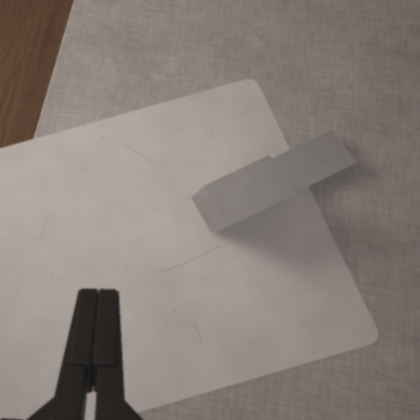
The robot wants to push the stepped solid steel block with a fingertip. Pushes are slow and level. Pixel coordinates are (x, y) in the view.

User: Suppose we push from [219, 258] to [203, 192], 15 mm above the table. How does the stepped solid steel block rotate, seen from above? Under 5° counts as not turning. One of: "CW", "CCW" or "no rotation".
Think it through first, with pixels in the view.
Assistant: In the view, it goes mostly up.
The center of mass is at [254, 188].
The push's line passes left of the center of mass.
Pushing up, left of the center of mass, turns it clockwise.
Answer: CW
